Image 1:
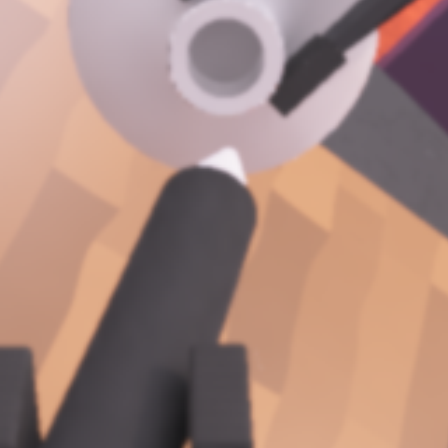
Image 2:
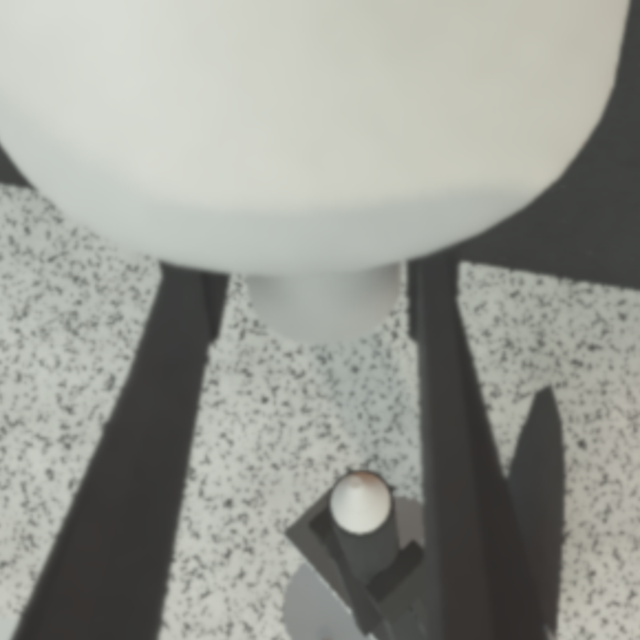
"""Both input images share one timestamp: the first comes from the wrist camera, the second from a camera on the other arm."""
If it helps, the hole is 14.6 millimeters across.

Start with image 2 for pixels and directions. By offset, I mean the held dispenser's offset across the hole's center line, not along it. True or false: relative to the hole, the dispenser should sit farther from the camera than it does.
False
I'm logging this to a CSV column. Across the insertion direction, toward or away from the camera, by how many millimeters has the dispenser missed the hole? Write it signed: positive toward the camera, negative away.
-2.2
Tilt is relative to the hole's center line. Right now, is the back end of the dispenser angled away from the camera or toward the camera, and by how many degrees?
Away from the camera, 16 degrees
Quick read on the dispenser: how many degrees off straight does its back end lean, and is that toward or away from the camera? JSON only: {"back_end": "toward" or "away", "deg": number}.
{"back_end": "away", "deg": 16}
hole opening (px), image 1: (225, 58)
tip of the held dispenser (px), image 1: (228, 156)
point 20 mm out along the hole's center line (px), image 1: (227, 79)
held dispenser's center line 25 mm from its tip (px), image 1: (194, 244)
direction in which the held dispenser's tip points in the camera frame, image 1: [0.19, -0.59, 0.78]
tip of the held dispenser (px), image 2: (355, 482)
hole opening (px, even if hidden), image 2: (325, 285)
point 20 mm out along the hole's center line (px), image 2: (332, 370)
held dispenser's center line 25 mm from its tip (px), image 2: (363, 512)
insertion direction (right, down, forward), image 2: [-0.01, -0.73, -0.68]
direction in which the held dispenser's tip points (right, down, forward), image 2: [-0.04, -0.51, -0.86]
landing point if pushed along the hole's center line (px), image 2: (342, 272)
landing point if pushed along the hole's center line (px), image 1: (224, 77)
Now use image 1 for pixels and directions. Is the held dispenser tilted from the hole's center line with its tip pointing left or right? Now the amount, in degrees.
11° right
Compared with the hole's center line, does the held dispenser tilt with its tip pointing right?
yes
